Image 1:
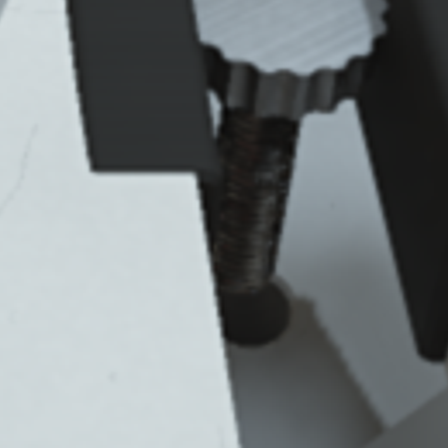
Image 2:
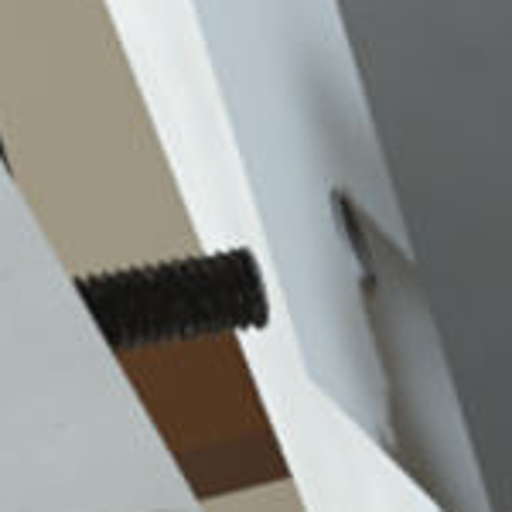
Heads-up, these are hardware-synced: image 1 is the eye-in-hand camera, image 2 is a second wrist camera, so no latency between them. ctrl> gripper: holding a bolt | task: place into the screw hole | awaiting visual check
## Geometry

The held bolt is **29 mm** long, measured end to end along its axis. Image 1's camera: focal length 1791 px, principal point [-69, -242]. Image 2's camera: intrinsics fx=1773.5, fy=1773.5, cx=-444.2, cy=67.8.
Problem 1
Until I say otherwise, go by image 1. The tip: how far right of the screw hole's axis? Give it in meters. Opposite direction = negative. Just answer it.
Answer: -0.0009

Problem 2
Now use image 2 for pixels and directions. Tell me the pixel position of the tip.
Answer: [256, 286]

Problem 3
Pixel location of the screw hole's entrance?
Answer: [353, 242]

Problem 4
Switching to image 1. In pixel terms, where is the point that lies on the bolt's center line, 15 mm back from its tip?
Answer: [258, 132]

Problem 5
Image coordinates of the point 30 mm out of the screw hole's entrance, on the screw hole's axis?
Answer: [252, 56]

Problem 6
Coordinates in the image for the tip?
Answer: [236, 262]

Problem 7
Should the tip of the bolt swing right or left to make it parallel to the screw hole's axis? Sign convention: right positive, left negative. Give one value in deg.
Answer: 5

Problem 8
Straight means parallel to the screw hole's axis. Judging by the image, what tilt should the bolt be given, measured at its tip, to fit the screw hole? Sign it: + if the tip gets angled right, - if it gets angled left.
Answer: 5°

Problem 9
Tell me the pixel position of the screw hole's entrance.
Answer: [248, 305]

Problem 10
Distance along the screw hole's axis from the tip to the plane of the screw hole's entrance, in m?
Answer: 0.0068 m

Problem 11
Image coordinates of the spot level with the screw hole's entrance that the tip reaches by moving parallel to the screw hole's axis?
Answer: [236, 313]

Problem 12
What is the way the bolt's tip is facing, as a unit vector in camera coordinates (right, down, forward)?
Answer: [0.00, 0.80, 0.60]

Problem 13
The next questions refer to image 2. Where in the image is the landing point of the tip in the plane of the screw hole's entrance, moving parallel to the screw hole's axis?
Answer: [357, 258]

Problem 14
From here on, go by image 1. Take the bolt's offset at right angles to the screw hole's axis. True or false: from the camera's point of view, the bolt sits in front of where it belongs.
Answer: True

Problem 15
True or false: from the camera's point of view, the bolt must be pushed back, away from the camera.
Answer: True

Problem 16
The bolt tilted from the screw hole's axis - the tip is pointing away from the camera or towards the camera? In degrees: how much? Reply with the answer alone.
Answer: 3° towards

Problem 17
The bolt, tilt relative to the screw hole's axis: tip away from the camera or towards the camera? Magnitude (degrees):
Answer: 3° towards
